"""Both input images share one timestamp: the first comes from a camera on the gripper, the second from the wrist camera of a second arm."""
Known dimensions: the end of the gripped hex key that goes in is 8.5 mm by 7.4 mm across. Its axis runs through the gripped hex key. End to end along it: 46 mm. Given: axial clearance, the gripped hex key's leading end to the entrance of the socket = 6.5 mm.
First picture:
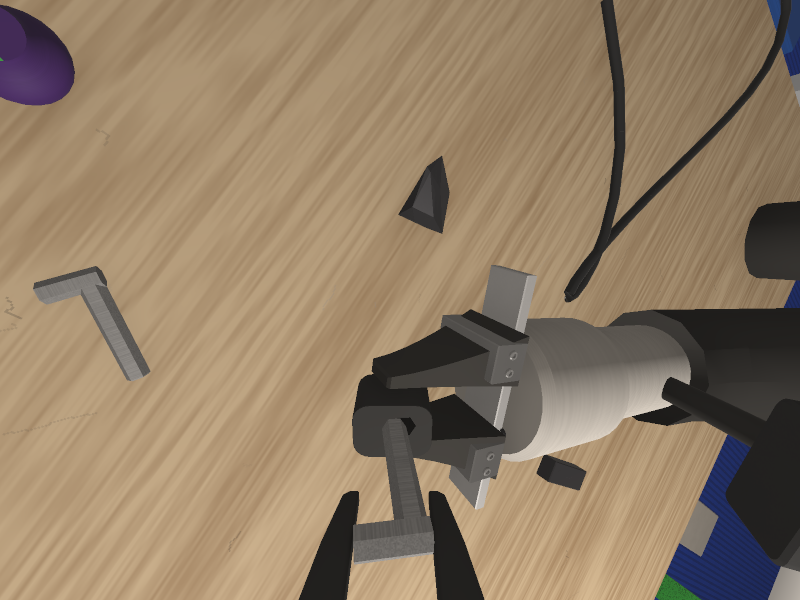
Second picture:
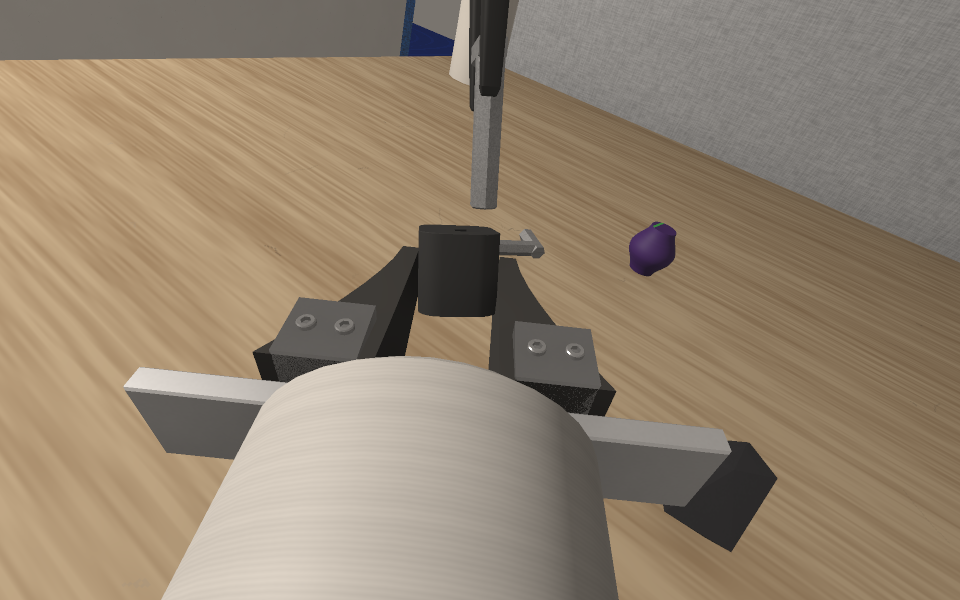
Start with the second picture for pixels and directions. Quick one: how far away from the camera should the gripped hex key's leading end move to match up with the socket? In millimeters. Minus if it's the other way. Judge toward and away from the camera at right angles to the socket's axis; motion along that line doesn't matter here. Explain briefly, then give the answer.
The second picture: tip at (483, 207), socket at (468, 230)
The first picture: tip at (393, 426), socket at (403, 425)
Let g be the gap along the axis, d the offset away from the second picture's camera, and s the offset to the right in the second picture
s ≈ 4.1 mm
In the second picture it looks 6.9 mm out along the axis: 1.0 g + 0.08 d = 6.9
In the first picture it looks -3.5 mm across the axis (right is positive): -0.99 d + 0.16 s = -3.5
Solving: g = 6.6 mm, d = 4.2 mm
So: -4.2
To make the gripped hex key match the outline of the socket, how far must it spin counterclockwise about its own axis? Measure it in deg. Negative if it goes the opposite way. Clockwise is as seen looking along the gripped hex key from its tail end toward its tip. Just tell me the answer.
0
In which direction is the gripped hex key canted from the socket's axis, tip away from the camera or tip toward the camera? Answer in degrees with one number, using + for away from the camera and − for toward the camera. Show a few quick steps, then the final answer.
If it were straight, the gripped hex key would be seen about 88° from end-on
It's seen about 81° from end-on
Its tail end leans 88 - 81 = 7° toward the camera, so its tip points away from the camera
So: 7
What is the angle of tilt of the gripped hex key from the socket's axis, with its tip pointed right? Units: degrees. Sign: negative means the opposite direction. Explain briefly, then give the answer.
Tip at (483, 207)
20 mm back along its center line: (486, 135)
If it were straight, that would be at (486, 136)
The difference has a component of 0.2 px right
At about 3.53 px/mm, that's 0.2 / 3.53 = 0.1 mm
Its tail end leans asin(0.1 / 20) = 0° that way
So: 0
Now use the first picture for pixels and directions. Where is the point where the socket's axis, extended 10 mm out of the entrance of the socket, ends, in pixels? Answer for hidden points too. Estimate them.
(404, 444)
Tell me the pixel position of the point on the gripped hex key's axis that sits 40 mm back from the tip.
(412, 530)
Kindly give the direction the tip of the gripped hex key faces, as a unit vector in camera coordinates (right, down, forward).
[-0.13, -0.31, 0.94]
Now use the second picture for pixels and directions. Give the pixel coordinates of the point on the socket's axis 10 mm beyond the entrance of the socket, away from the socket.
(469, 195)
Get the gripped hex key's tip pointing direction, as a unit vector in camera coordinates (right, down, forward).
[-0.05, 0.94, 0.35]
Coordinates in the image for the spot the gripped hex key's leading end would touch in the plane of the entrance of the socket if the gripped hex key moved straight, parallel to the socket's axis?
(482, 230)
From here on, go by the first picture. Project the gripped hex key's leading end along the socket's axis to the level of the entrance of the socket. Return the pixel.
(393, 415)
